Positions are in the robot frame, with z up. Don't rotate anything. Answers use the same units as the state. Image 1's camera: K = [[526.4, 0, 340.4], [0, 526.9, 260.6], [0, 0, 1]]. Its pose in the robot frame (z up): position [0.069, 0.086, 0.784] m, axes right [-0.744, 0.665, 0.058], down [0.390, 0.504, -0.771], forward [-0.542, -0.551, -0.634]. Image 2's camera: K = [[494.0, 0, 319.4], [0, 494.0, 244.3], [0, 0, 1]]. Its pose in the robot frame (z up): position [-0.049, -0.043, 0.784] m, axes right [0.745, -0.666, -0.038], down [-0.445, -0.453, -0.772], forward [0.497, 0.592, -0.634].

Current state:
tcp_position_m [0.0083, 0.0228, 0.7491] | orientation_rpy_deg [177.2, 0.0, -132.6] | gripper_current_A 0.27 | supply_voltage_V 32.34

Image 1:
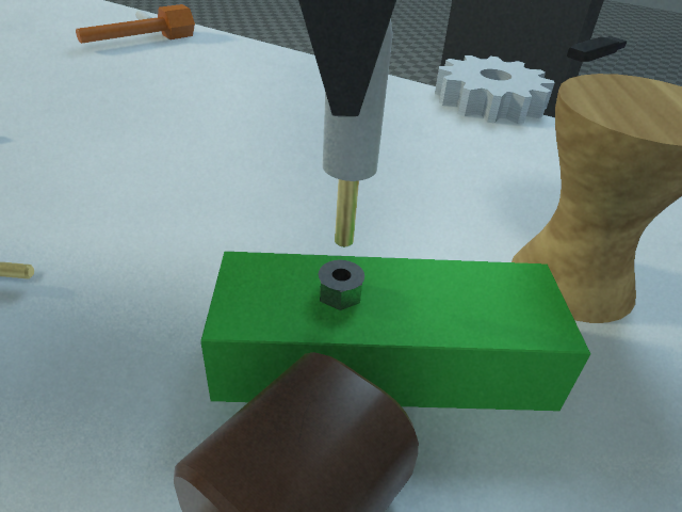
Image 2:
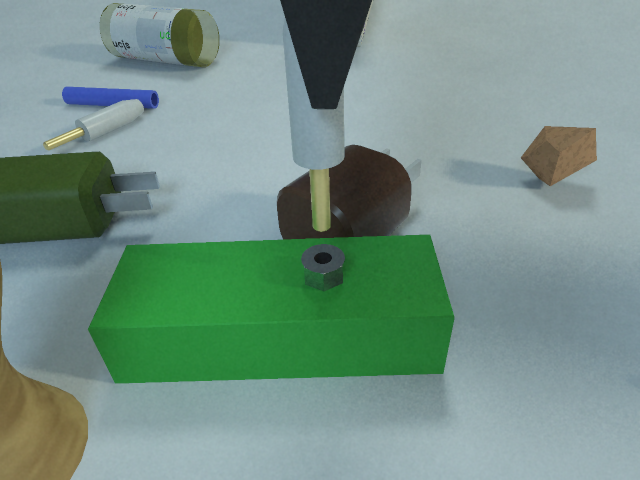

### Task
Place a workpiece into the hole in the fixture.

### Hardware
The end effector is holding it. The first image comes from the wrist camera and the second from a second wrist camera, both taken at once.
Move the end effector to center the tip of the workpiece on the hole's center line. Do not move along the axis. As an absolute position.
[0.0082, 0.0228, 0.7491]

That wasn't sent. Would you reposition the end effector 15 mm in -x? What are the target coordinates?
[-0.0067, 0.0228, 0.7491]
